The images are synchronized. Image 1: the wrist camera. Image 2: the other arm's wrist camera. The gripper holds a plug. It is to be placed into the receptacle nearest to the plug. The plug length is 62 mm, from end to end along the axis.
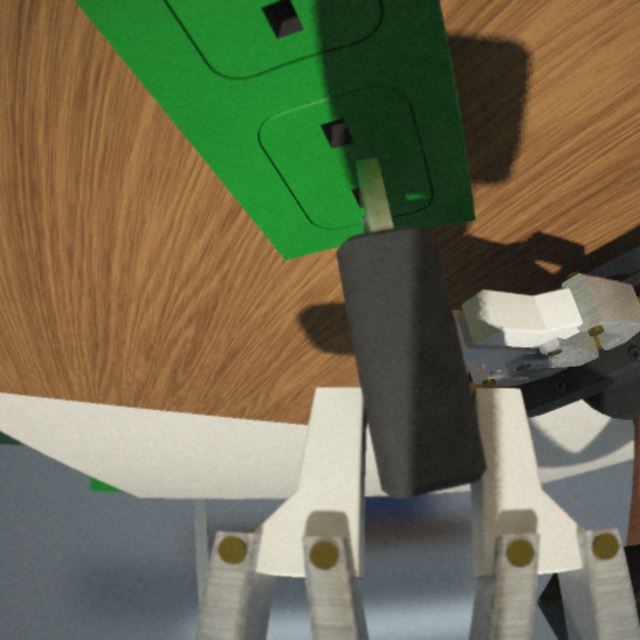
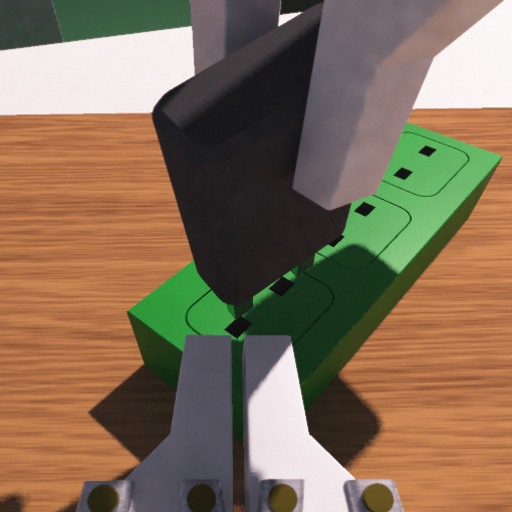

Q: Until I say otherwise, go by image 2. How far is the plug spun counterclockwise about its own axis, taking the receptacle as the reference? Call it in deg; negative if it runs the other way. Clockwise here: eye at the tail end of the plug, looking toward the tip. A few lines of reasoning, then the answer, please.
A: Across its tip, its midline runs from [231, 315] to [308, 261]
Matched to the receptacle, that would run from [239, 323] to [300, 255]
So it's rolled about 14° clockwise
Answer: -14

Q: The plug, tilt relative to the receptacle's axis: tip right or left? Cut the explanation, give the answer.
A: right

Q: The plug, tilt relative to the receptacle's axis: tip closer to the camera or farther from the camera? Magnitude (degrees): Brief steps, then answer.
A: Tip at [270, 288]
50 mm back along its center line: [271, 139]
If it were straight, that would be at [290, 101]
The difference has a component of 31.2 px closer to the camera
At about 2.78 px/mm, that's 31.2 / 2.78 = 11.2 mm
Its tail end leans asin(11.2 / 50) = 13° that way, so its tip points farther from the camera
Answer: farther, 13°

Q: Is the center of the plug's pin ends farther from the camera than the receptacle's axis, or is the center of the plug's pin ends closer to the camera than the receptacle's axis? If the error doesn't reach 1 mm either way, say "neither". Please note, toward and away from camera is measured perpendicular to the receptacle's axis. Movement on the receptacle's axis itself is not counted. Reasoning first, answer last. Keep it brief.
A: Image 2: tip at [270, 288], receptacle at [260, 305]
Image 1: tip at [368, 196], receptacle at [352, 167]
Let g be the gap along the axis, d the offset away from image 2's camera, and s the offset to the right in image 2
s ≈ 2.5 mm
In image 2 it looks 5.2 mm out along the axis: 0.66 g + 0.75 d - 0.01 s = 5.2
In image 1 it looks 6.6 mm out along the axis: 0.66 g - 0.47 d - 0.58 s = 6.6
Solving: g = 10.5 mm, d = -2.3 mm
Answer: closer
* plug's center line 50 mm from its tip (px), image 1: [415, 420]
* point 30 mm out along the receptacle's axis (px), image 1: [354, 267]
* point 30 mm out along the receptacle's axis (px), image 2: [267, 227]
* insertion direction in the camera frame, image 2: [0.01, 0.55, 0.83]
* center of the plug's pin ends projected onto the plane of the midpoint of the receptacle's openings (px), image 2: [268, 312]
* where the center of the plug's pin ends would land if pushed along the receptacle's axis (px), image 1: [367, 165]

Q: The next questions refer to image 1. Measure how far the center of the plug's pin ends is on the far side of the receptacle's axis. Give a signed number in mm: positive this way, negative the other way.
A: -0.4
